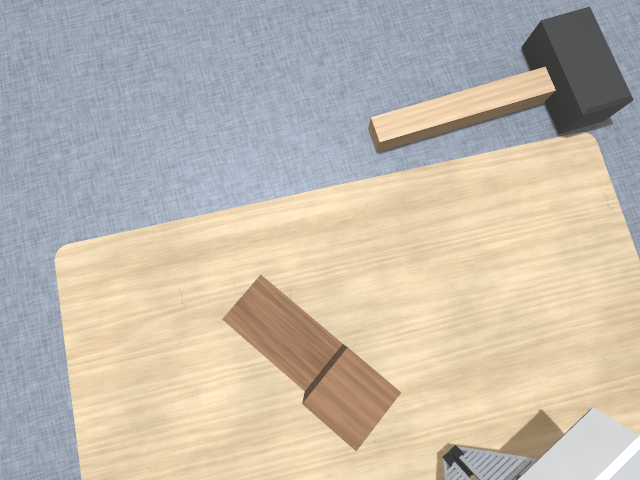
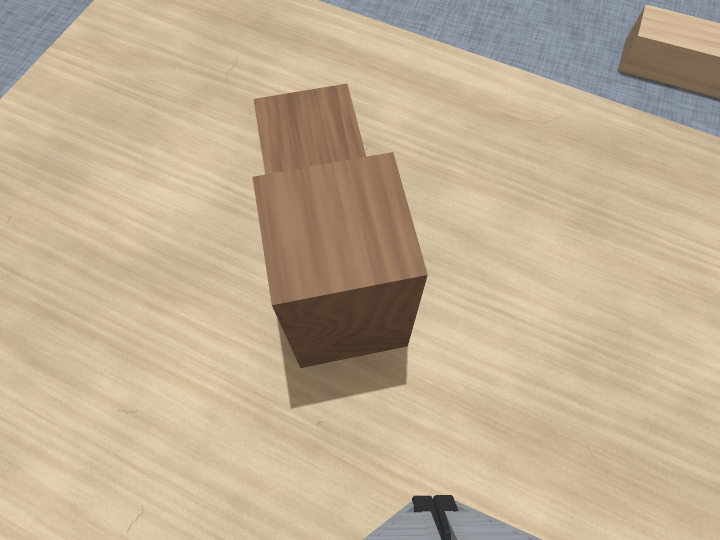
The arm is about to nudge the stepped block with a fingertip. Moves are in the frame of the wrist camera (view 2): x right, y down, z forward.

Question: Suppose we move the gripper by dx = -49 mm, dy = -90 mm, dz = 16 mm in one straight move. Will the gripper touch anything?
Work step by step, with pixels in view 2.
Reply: Path of the gripper's tip: (432, 506) to (275, 209)
Height above the table: 35 mm to 57 mm
After 59 mm, a finger hits the stepped block at (321, 321).
Answer: Yes.
